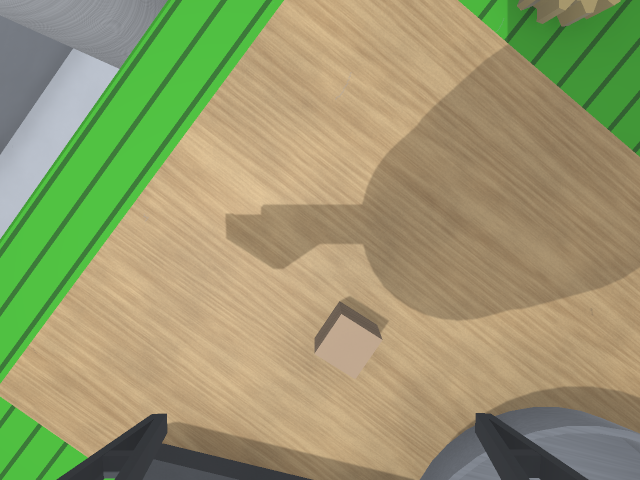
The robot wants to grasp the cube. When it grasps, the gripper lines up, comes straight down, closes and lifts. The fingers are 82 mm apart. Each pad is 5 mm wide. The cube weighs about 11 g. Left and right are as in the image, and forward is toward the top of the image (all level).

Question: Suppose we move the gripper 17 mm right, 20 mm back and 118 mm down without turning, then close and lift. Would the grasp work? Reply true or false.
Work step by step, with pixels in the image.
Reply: Open fingertips: [269, 344] and [437, 344]
Their height above the table: 10 mm
Way in: clear.
The fingers overlap it by 13 mm from their tips.
Width at the pads: 28 mm
Once gripped, the pads press on it about 10° from head-on.
Weight: about 11 g
Center of mass: [347, 338], 4 mm horizontally from the middle of where it's gripped
The pads can hold that.
Answer: true

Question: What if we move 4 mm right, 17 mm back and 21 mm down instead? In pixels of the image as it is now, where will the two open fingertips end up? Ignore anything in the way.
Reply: [201, 442] and [466, 441]
